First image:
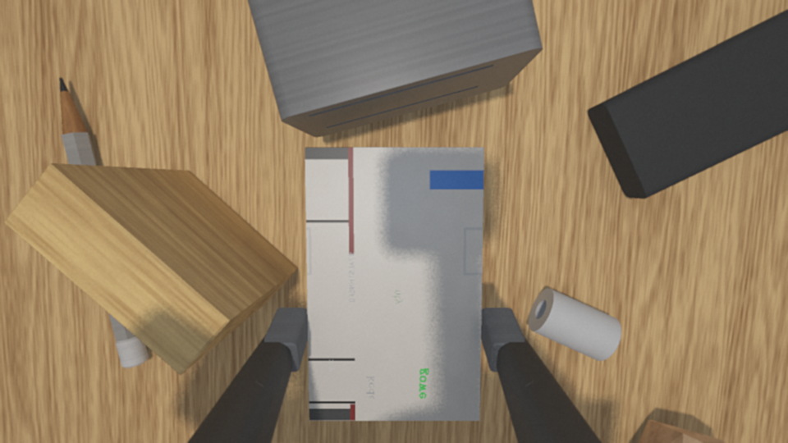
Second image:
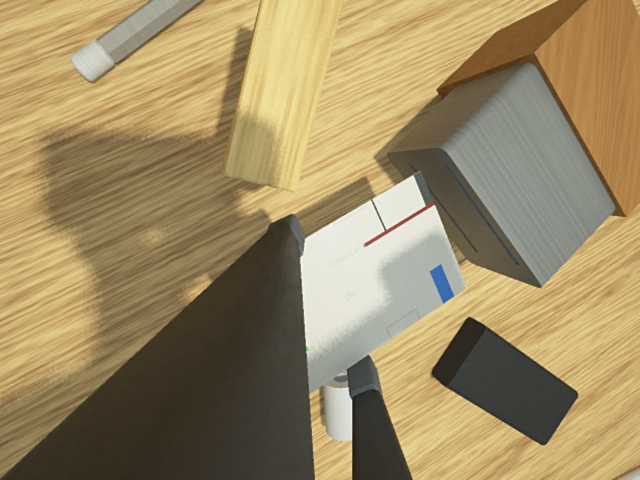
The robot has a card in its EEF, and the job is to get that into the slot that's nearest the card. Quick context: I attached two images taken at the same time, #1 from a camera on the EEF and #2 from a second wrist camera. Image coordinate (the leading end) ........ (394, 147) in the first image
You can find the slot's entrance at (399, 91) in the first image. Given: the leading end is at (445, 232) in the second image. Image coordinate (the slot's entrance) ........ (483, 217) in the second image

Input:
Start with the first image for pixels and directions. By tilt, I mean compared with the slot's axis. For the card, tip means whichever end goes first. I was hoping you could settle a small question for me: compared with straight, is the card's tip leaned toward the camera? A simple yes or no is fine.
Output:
No
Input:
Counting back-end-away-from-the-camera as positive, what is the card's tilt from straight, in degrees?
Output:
-1.8 degrees
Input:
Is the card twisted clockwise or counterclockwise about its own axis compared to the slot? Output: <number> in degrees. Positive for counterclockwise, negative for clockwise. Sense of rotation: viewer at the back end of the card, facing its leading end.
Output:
-2.3
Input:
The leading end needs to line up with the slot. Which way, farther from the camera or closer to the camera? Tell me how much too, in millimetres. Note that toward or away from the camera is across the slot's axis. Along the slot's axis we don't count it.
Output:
3.0 mm closer
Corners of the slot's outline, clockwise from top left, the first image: (308, 115), (493, 64), (491, 66), (310, 116)
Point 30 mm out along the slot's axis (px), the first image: (424, 191)
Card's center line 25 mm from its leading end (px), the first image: (394, 229)
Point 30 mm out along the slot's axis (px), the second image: (430, 270)
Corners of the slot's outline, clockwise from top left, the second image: (443, 164), (446, 164), (519, 265), (515, 263)
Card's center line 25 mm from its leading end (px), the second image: (393, 264)
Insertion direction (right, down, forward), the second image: [0.72, -0.69, 0.08]
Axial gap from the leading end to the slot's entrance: 14.9 mm
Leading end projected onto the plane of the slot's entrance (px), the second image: (471, 206)
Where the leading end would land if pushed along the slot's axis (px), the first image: (381, 98)
